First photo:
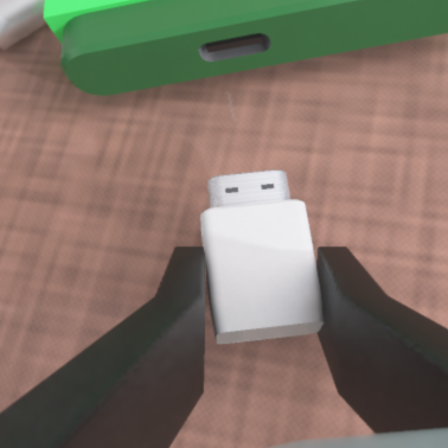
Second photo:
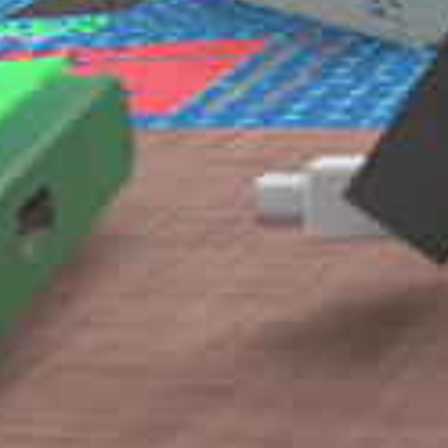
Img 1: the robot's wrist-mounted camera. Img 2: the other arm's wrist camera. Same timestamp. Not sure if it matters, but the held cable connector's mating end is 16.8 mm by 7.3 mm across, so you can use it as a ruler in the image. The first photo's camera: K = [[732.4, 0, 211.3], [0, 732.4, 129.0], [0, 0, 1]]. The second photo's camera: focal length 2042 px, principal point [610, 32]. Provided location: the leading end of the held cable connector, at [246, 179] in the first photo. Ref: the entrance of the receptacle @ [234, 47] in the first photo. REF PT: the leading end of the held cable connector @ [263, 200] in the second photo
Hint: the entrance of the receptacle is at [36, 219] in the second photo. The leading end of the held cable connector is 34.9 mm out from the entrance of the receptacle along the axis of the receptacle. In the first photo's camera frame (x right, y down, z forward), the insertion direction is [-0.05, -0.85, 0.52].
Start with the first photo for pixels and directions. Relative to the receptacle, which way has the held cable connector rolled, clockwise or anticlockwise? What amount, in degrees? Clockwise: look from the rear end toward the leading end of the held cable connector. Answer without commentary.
14° clockwise
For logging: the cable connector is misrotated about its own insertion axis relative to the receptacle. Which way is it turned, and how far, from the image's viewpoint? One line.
clockwise 14 degrees
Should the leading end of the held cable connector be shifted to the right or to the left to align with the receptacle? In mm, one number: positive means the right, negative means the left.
0.0
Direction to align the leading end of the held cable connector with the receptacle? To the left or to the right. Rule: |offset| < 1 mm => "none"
none
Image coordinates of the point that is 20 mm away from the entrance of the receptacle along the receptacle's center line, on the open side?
[241, 119]
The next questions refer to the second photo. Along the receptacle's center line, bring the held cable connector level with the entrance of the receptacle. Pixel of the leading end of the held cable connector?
[36, 219]
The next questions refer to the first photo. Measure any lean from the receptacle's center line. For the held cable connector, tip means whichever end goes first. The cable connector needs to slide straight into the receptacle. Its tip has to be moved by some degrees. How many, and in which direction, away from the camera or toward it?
4 degrees, away from the camera.
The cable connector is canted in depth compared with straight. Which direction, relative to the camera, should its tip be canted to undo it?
Away from the camera
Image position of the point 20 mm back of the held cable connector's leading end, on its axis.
[259, 271]
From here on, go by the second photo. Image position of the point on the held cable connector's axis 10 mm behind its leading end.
[329, 198]
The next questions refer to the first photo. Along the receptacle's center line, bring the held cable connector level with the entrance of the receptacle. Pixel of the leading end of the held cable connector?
[234, 47]
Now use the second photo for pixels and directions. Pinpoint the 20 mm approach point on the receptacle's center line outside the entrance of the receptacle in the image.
[165, 207]
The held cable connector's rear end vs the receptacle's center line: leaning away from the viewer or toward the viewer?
away
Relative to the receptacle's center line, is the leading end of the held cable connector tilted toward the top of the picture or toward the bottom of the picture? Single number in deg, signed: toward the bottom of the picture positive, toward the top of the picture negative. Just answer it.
-4
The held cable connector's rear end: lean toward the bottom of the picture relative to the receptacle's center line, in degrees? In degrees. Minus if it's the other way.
4
